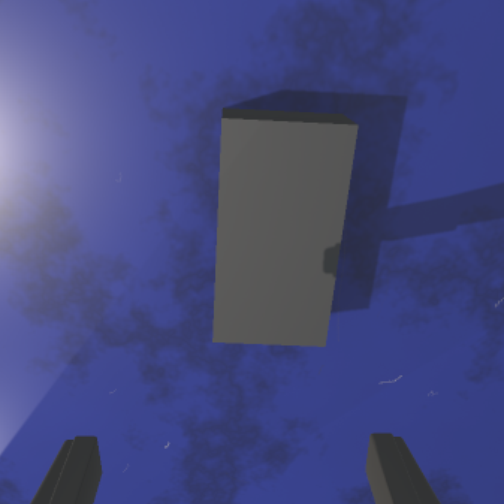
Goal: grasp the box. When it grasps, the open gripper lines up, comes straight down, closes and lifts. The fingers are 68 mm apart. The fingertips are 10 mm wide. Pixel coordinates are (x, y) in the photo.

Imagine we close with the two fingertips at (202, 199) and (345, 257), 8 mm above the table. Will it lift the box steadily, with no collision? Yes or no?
Yes
